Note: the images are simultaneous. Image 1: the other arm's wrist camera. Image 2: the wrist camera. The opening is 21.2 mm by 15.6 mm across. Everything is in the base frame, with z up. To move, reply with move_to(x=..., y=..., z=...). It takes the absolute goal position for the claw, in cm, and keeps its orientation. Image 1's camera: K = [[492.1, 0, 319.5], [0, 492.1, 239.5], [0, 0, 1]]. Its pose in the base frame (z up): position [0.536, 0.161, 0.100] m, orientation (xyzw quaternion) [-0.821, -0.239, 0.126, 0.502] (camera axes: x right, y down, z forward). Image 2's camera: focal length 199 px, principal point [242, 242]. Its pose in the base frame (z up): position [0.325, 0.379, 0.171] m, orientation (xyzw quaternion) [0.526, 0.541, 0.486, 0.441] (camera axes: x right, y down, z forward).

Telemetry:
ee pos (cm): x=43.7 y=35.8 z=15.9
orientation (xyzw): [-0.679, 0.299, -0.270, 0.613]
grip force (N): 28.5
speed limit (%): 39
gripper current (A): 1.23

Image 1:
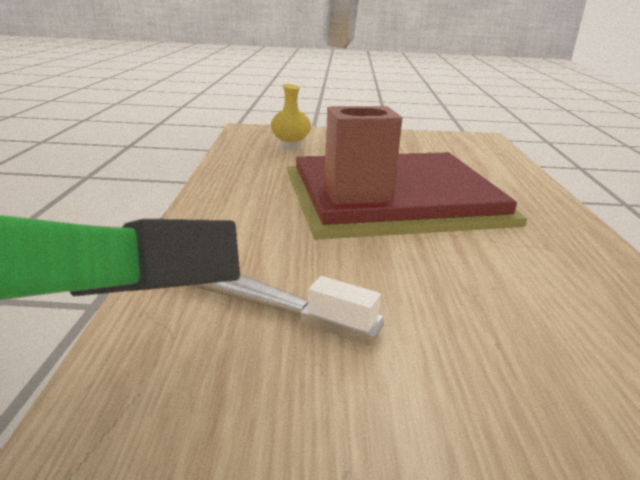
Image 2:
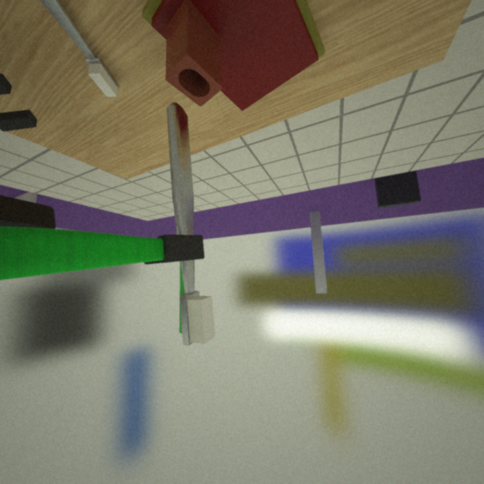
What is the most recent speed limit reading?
39%
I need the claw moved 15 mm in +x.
move_to(x=45.2, y=35.8, z=15.9)
